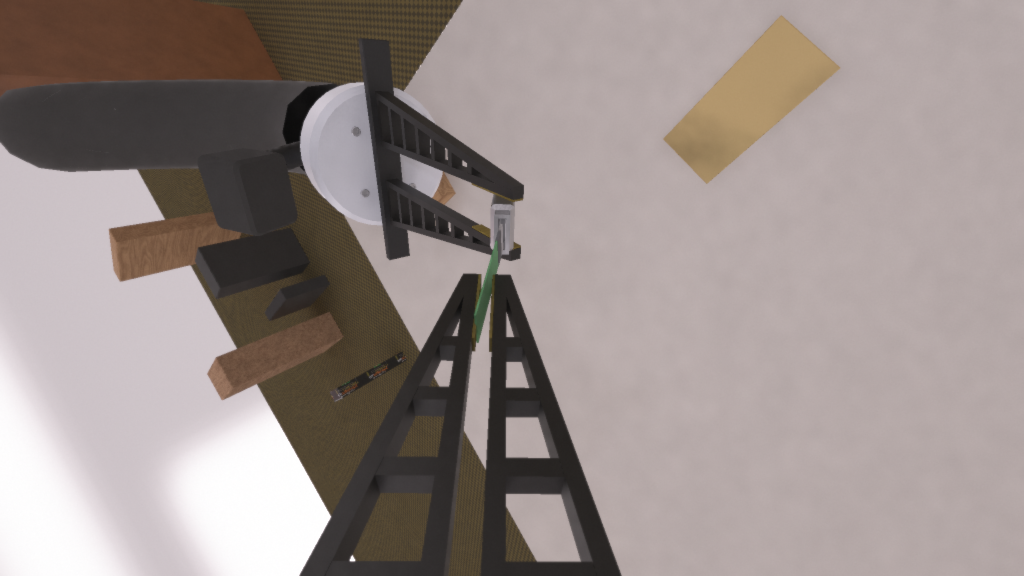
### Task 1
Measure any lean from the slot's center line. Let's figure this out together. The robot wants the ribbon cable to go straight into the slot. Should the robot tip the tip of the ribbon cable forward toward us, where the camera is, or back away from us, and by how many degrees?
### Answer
Back away from us, 12 degrees.

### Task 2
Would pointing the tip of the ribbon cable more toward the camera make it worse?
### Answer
Yes

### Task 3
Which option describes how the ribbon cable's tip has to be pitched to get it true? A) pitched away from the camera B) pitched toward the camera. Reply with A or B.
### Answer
A

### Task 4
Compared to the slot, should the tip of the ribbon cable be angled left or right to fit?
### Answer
Left.
